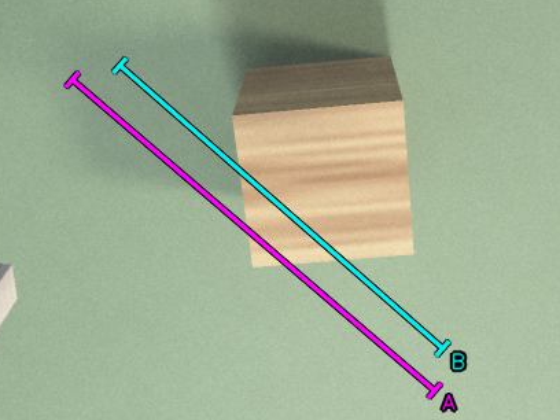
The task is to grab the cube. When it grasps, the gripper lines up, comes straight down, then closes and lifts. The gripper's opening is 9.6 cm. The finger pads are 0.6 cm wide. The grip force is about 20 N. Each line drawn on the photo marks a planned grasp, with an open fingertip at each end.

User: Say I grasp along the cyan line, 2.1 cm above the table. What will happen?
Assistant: It slips out as the fingers close.
